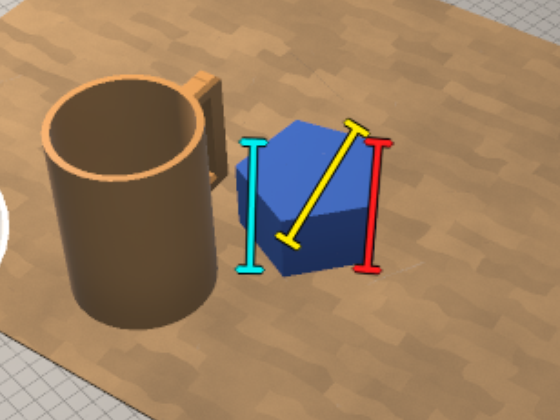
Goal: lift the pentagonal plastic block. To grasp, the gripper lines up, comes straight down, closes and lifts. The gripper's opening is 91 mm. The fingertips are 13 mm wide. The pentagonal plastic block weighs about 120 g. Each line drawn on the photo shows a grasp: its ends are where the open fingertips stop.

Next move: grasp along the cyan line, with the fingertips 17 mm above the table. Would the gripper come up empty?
Yes.
